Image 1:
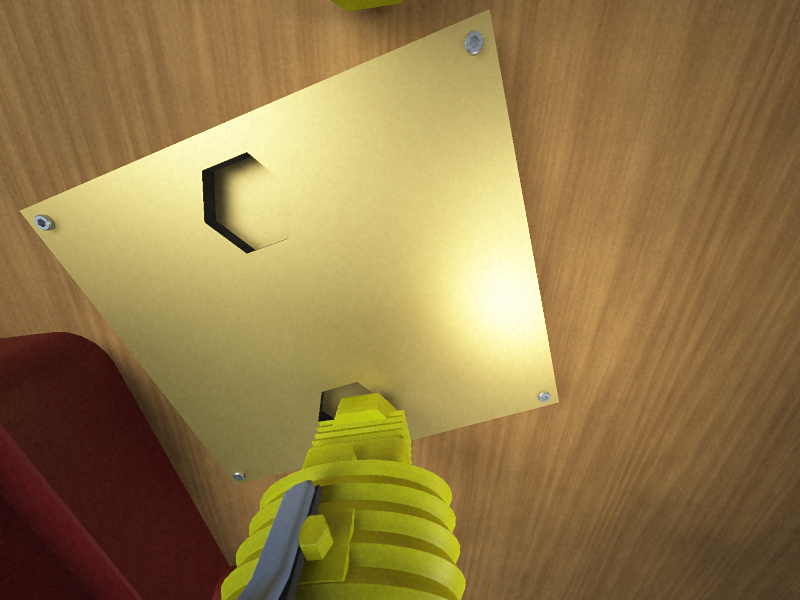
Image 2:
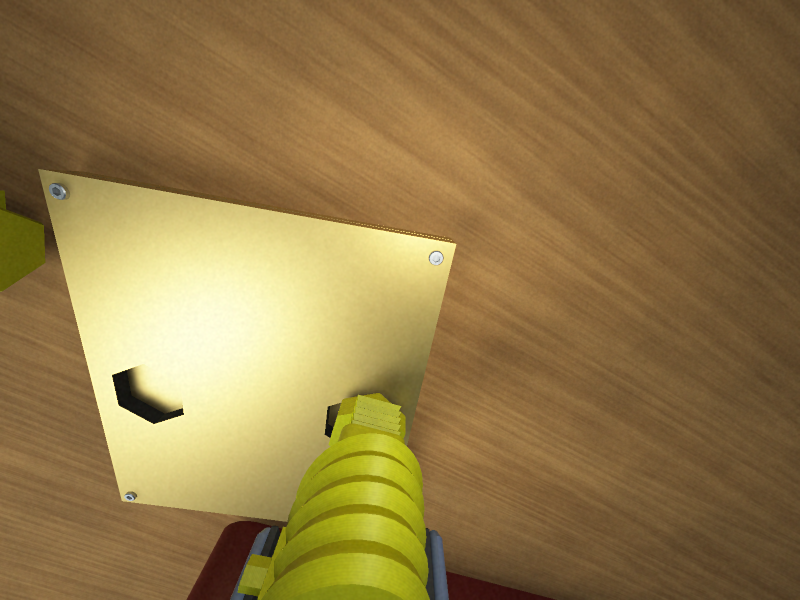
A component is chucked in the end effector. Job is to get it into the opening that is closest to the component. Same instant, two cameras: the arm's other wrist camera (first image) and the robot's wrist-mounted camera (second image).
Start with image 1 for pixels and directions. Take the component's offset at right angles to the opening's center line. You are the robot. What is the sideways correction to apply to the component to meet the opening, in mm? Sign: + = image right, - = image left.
-6.8 mm
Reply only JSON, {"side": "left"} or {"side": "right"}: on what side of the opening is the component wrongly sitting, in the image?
{"side": "right"}
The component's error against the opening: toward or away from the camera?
Away
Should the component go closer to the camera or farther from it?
Closer
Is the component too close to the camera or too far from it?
Too far
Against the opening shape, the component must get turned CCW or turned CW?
CCW
